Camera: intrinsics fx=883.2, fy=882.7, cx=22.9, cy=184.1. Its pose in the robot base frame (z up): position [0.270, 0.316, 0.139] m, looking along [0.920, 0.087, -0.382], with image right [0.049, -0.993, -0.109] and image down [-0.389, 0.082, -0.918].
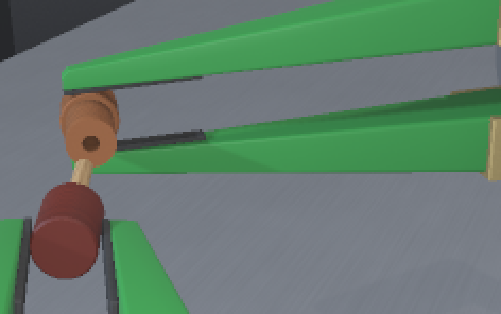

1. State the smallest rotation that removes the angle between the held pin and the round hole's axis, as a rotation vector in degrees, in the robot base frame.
[0, -1, 6]
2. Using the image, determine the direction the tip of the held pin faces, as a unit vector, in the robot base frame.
[0.99, -0.10, -0.02]
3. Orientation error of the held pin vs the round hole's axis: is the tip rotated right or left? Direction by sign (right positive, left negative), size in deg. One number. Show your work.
Tip at (84,166)
30 mm back along its center line: (70,221)
If it were straight, that would be at (86,222)
The difference has a component of 16.0 px left
At about 5.09 px/mm, that's 16.0 / 5.09 = 3.1 mm
Its rear end leans asin(3.1 / 30) = 6° that way, so its tip points right
So: 6
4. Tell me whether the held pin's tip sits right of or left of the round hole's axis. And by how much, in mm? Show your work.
Tip at (84,166), round hole at (90,143)
Gap along the axis ≈ 15.0 mm
Pushed straight in, it lands at (83,143)
Its miss has a component of 7.6 px left
Scale that way ≈ 4.12 px/mm
Offset = 7.6 / 4.12 = 1.8 mm
So: 1.8 mm left
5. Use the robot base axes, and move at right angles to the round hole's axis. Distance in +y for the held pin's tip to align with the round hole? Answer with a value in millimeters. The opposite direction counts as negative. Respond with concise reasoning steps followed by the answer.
Move right ≈ 1.8 mm, along [0.00, -1.00, -0.03]
Move away from the camera ≈ 0.1 mm, along [0.00, 0.03, -1.00]
y: 1.8 × -1.0 + 0.1 × 0.03 = -1.8 mm
So: -1.8
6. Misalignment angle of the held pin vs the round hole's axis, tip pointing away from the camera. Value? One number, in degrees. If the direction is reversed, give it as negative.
1
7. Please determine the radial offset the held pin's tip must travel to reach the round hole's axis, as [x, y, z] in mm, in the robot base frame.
[0.0, -1.8, -0.1]
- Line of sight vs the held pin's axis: 22°
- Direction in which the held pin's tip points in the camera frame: [0.15, -0.38, 0.91]
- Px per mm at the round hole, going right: 4.1
